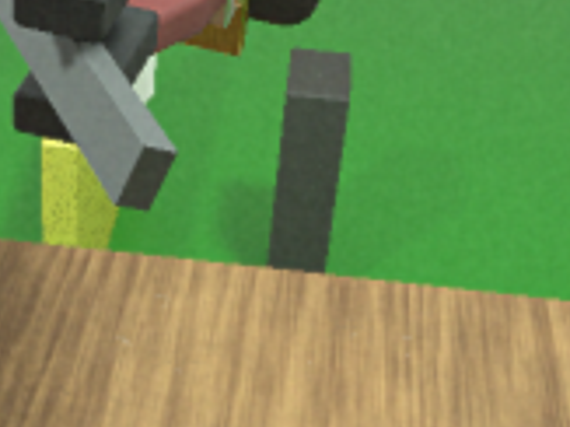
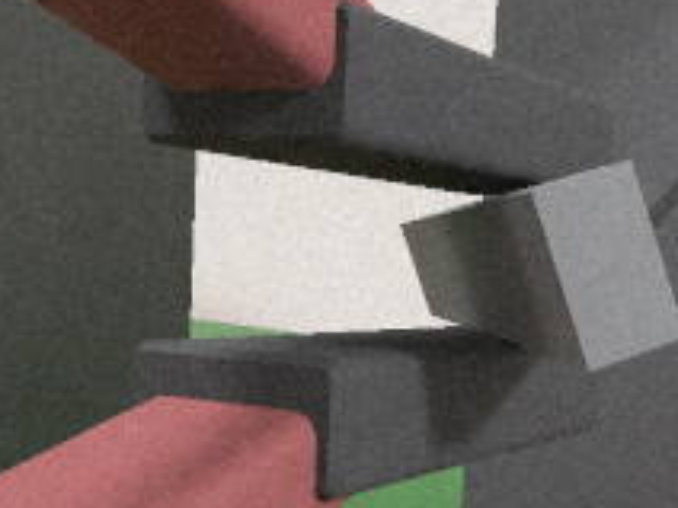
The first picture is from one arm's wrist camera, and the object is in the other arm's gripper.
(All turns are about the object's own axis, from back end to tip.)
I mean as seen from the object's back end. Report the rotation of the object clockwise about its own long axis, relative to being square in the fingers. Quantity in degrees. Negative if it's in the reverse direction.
-21
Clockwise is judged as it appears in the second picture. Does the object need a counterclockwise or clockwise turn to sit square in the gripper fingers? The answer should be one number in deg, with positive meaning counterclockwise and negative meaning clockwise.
-21
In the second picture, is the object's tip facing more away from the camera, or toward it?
away
